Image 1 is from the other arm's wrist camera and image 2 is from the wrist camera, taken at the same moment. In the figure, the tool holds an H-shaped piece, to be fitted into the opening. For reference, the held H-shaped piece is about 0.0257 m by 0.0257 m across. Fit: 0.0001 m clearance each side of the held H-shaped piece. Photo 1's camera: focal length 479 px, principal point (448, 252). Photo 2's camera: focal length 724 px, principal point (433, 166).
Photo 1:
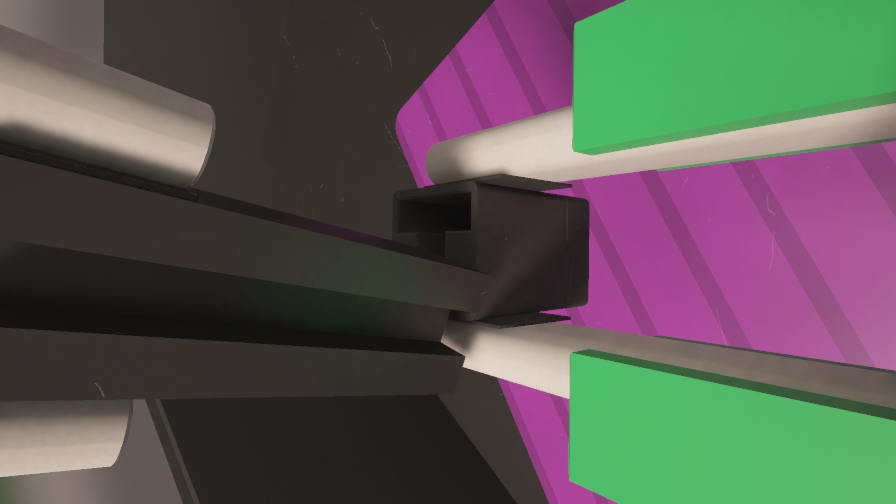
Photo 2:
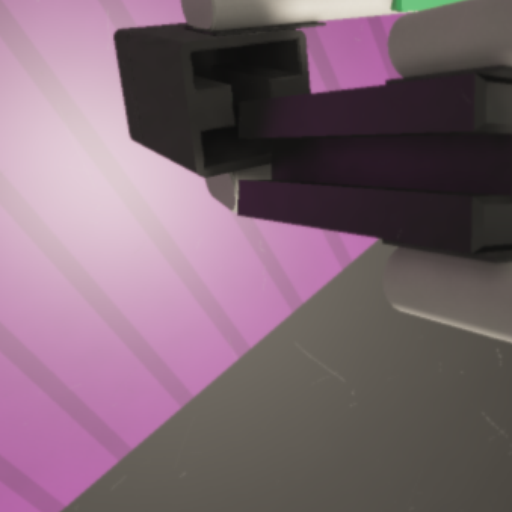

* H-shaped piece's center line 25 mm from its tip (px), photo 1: (342, 301)
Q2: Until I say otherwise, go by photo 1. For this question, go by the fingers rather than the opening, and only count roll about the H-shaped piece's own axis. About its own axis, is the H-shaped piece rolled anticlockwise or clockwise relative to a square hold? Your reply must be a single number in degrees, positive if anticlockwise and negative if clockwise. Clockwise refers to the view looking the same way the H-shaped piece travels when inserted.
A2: 0
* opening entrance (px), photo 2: (253, 102)
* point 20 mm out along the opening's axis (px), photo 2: (296, 115)
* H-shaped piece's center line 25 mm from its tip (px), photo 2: (343, 160)
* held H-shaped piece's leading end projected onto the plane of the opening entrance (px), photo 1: (445, 314)
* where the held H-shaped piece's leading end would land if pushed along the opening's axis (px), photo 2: (281, 157)
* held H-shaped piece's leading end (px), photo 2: (287, 159)
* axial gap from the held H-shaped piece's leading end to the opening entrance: 3 mm
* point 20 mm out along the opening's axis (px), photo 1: (358, 249)
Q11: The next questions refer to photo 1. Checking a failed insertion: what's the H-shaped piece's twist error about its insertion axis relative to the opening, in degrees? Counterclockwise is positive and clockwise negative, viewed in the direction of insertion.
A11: -13°
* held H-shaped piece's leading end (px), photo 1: (437, 315)
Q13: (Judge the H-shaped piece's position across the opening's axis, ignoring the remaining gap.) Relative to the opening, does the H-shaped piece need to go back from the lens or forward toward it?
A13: Back from the lens, 4 mm.
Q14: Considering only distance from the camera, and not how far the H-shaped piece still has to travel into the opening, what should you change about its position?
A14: Move it farther from the camera
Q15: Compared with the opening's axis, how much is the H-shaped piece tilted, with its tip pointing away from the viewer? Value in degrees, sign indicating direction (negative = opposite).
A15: 2
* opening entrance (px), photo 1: (430, 250)
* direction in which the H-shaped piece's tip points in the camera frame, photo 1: [0.70, 0.19, 0.68]
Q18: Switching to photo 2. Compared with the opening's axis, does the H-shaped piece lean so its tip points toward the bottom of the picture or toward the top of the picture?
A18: down
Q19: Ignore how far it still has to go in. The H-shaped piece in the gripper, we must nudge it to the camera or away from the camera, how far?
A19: To the camera, 12 mm.
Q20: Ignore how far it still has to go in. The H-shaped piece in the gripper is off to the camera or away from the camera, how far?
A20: Away from the camera, 12 mm.
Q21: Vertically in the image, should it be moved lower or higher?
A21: Higher
